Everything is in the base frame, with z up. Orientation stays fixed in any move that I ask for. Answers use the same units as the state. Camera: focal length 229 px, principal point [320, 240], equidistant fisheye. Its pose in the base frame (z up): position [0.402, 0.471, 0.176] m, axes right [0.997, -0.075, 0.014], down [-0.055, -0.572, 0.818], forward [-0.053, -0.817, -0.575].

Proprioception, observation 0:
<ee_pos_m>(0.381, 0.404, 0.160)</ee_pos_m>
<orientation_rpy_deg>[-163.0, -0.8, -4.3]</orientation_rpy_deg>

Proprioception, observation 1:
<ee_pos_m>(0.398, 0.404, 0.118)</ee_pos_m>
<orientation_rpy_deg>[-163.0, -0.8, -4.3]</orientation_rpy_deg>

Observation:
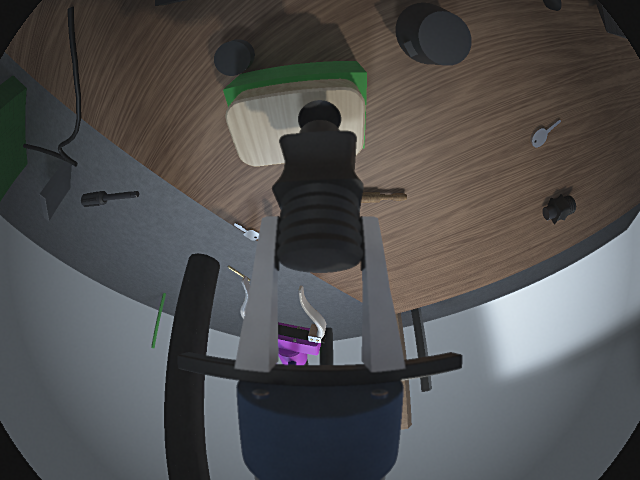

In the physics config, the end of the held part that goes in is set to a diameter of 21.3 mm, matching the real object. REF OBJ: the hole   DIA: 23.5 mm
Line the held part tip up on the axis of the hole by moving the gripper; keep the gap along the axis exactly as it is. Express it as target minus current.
(0.000, 0.003, 0.000)

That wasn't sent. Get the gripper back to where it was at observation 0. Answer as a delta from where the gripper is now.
(-0.017, 0.000, 0.042)

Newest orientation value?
[-163.0, -0.8, -4.3]
